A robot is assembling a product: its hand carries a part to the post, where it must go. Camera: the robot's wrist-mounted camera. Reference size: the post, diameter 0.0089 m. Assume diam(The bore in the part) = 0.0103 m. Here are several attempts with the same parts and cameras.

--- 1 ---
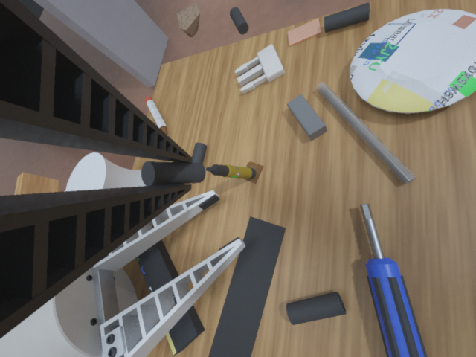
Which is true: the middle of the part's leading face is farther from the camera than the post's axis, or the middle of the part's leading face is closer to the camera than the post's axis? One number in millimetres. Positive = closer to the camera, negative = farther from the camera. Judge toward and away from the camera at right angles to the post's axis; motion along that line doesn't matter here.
+3
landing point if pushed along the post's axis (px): [210, 173]
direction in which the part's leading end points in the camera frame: [0.62, -0.02, 0.79]

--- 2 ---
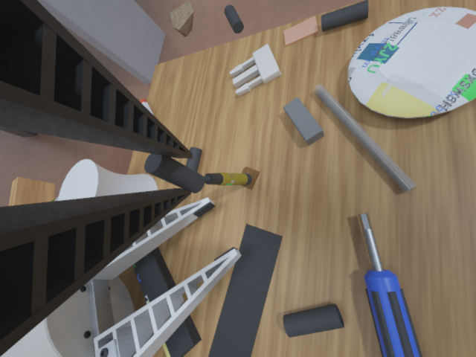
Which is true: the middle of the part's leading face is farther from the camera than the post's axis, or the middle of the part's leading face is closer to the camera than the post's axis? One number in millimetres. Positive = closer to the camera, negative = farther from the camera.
+2
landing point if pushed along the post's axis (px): [202, 183]
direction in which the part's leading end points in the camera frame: [0.51, 0.36, 0.78]

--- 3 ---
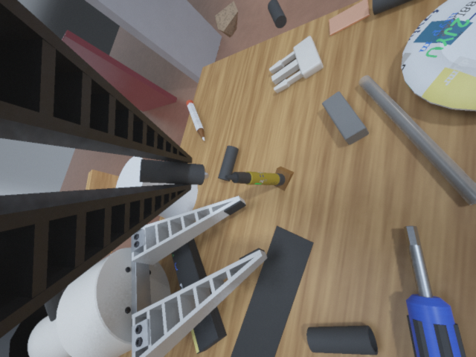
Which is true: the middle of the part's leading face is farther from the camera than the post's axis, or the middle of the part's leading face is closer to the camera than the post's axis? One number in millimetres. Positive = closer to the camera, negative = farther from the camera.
-1
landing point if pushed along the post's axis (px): [224, 175]
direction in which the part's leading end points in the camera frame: [0.90, 0.07, 0.42]

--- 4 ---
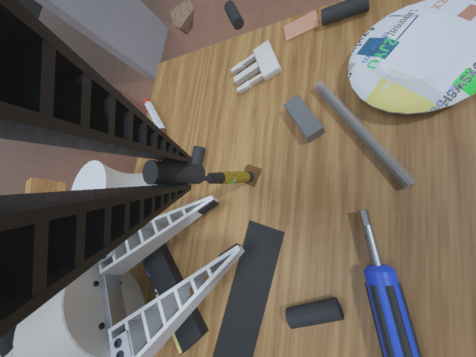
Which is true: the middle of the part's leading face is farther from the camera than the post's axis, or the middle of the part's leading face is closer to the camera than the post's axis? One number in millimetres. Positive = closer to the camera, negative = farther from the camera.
+5
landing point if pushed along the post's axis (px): [207, 173]
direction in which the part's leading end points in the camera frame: [0.56, 0.02, 0.83]

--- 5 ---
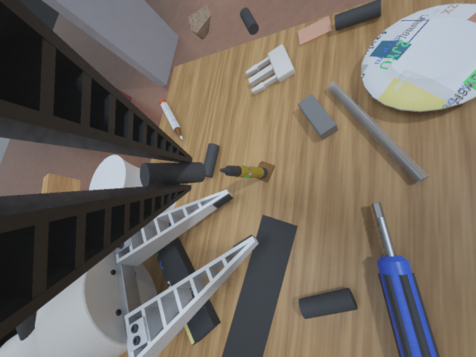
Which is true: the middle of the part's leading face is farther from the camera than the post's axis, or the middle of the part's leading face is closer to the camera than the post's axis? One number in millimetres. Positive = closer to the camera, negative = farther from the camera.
+2
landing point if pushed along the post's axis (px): [223, 173]
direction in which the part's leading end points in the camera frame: [0.72, -0.05, 0.69]

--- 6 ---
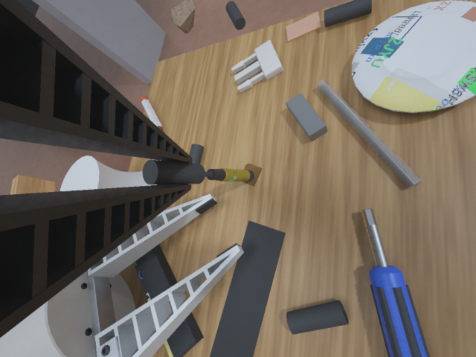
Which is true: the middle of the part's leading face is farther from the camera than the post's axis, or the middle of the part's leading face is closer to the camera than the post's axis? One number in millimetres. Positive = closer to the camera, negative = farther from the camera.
0
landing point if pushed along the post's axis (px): [202, 174]
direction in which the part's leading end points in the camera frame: [0.56, 0.02, 0.83]

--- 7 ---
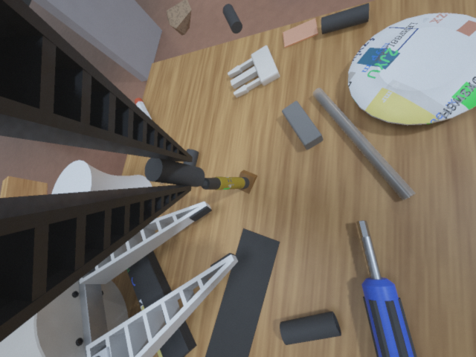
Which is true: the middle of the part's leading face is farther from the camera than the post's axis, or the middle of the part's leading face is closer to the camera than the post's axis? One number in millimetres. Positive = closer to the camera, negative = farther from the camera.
+1
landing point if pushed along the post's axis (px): [198, 177]
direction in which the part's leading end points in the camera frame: [0.48, 0.13, 0.87]

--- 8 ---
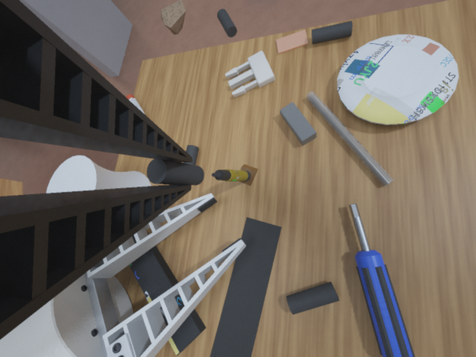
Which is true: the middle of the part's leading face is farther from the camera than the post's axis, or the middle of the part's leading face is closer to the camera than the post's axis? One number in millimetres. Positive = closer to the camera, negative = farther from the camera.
-3
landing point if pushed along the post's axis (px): [209, 175]
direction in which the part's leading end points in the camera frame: [0.40, 0.07, 0.91]
